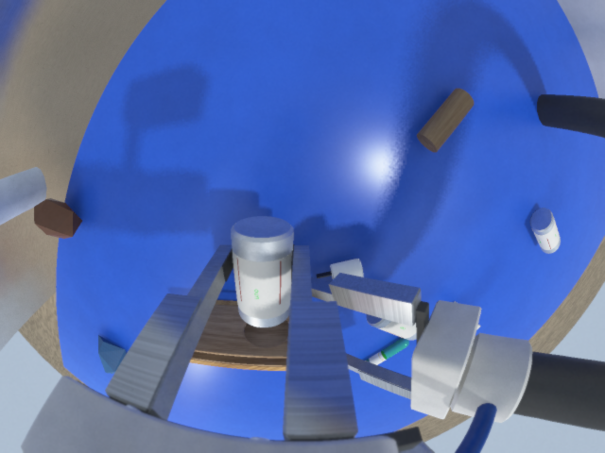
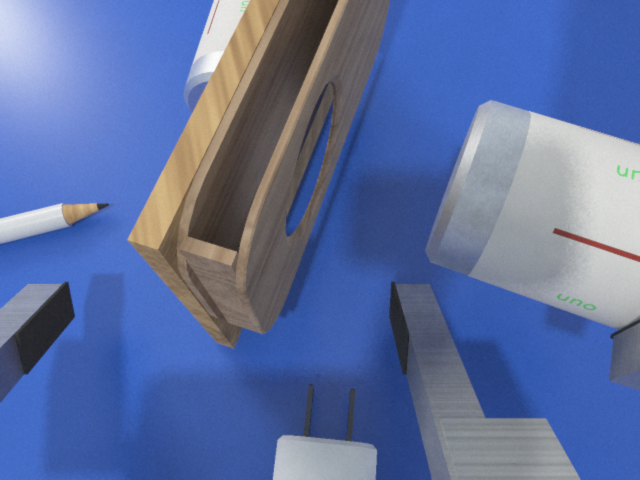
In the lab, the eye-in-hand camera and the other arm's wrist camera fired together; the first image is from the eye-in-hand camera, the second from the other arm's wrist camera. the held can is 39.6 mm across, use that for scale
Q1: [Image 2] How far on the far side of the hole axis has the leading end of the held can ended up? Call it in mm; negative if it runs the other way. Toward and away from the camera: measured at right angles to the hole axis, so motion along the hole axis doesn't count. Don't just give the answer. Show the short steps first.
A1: Image 2: leading end at [451, 180], hole at [315, 163]
Image 1: leading end at [264, 310], hole at [267, 328]
Let g be the gap along the axis, d the offset away from image 2's camera, and s the offset downward in image 2
s ≈ -4.8 mm
In image 2 it looks 31.8 mm out along the axis: 0.98 g + 0.18 d = 31.8
In image 1 it looks 14.1 mm out along the axis: 0.69 g + 0.68 d + 0.25 s = 14.1
Solving: g = 34.8 mm, d = -12.8 mm
Answer: -12.8

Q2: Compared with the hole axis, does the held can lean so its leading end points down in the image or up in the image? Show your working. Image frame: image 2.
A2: Leading end at [451, 180]
30 mm back along its center line: [579, 222]
If it were straight, that would be at [580, 216]
The difference has a component of 6.8 px down in the image
At about 4.47 px/mm, that's 6.8 / 4.47 = 1.5 mm
Its tail end leans asin(1.5 / 30) = 3° that way, so its leading end points up in the image
Answer: Up

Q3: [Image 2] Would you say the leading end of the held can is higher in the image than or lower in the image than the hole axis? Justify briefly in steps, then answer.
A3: Leading end at [451, 180], hole at [315, 163]
Gap along the axis ≈ 34.7 mm
Pushed straight in, it lands at [311, 142]
Its miss has a component of 18.9 px up in the image
Scale that way ≈ 3.95 px/mm
Offset = 18.9 / 3.95 = 4.8 mm
Answer: Higher

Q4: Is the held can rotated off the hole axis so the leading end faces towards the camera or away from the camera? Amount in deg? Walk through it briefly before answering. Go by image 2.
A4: If it were straight, the held can would be seen about 93° from end-on
It's seen about 92° from end-on
Its tail end leans 93 - 92 = 1° towards the camera, so its leading end points away from the camera
Answer: 1 degree away

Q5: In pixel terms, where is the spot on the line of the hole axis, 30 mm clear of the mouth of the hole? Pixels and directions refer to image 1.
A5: [263, 304]

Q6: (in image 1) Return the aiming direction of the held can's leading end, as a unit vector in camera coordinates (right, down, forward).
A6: [-0.06, 0.92, 0.38]

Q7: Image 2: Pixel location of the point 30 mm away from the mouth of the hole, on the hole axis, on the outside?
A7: [424, 193]

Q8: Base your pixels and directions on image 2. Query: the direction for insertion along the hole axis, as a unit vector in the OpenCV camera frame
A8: [-0.95, -0.29, 0.14]

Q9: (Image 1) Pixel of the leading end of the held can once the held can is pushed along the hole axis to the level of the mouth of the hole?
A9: [268, 339]
